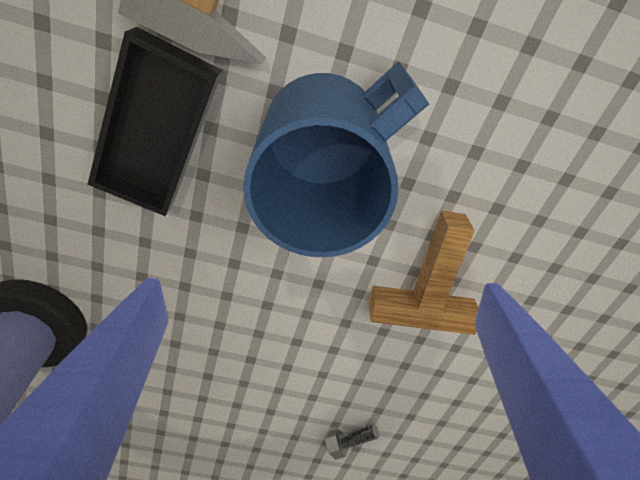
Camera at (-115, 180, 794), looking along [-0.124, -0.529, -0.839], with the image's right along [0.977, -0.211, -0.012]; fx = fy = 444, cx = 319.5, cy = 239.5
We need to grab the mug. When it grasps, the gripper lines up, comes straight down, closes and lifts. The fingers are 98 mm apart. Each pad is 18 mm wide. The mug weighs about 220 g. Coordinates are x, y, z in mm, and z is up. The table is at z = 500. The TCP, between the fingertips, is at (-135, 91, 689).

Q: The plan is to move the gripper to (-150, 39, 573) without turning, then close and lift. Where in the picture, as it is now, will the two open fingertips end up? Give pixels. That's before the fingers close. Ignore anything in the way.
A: (235, 240) and (399, 243)

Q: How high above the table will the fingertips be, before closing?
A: 73 mm

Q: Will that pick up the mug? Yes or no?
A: No
